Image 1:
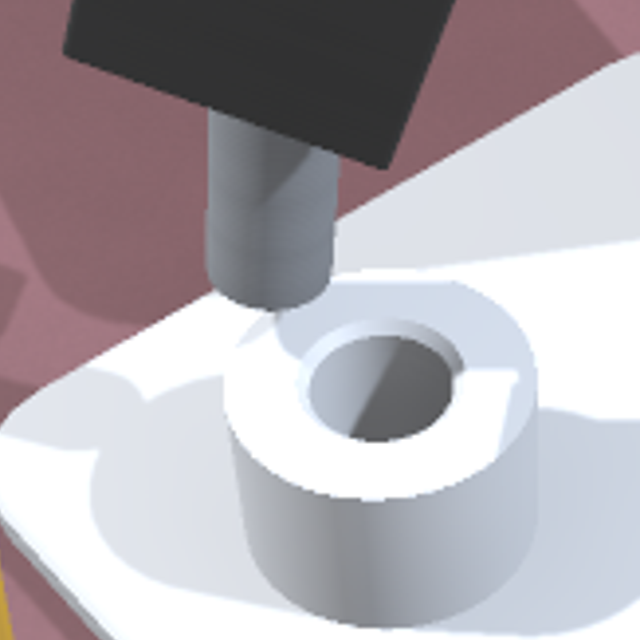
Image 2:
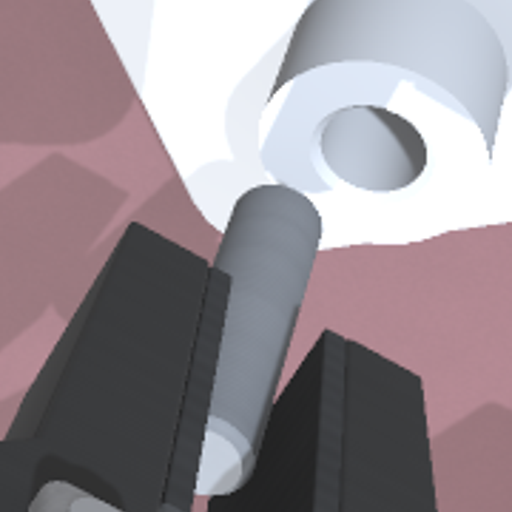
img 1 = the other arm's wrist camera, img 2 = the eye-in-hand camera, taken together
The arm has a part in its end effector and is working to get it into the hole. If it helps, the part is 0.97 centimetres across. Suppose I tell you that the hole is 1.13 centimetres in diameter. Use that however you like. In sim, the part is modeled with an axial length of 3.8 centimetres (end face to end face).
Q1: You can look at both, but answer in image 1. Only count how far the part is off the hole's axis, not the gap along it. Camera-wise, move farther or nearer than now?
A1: Nearer
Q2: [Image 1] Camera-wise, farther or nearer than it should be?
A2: Farther
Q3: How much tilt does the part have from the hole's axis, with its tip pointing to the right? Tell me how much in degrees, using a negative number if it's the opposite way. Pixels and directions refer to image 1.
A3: -7
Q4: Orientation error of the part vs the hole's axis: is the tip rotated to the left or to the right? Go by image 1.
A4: Left
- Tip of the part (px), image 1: (269, 275)
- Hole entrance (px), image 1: (380, 379)
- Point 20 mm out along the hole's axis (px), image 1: (364, 180)
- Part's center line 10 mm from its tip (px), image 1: (273, 176)
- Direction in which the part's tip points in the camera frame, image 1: [-0.08, 0.67, 0.74]
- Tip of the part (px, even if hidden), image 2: (278, 218)
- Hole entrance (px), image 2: (371, 155)
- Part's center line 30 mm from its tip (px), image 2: (217, 402)
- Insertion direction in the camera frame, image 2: [0.24, -0.64, 0.73]
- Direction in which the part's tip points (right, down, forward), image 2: [0.21, -0.55, 0.81]
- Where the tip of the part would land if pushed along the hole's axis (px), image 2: (288, 188)
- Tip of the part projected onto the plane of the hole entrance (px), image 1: (275, 321)
